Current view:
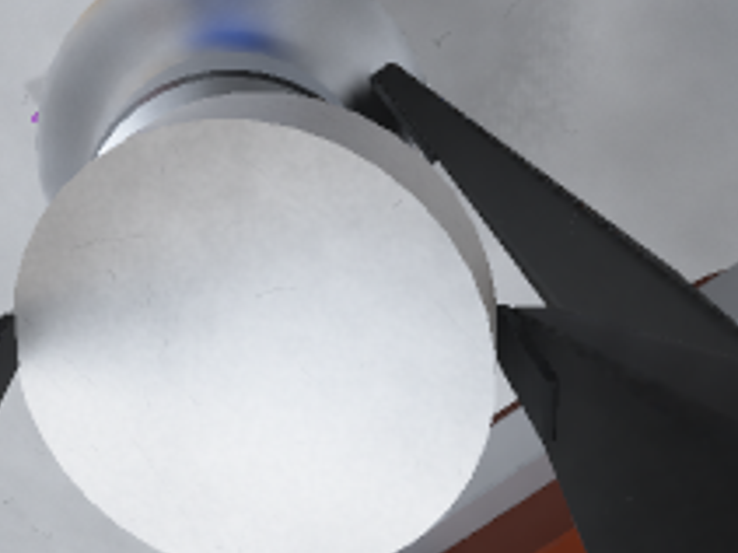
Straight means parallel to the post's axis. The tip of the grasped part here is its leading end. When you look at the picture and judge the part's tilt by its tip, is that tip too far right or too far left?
The tip is too far right.
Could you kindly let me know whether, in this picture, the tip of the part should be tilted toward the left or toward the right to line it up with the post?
The tip should be tilted toward the left.
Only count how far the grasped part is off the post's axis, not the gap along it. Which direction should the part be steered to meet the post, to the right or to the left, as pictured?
It should be steered to the left.
